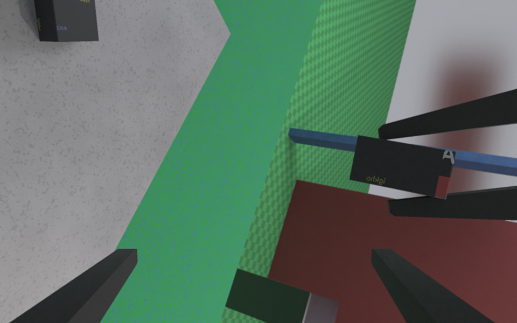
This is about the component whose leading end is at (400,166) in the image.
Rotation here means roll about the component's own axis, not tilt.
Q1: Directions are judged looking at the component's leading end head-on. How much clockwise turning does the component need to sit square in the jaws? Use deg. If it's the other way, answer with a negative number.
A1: -18
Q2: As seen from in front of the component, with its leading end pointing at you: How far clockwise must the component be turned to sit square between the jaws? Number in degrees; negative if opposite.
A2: -18
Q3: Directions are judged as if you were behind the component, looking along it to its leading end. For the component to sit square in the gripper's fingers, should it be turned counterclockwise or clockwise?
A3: clockwise
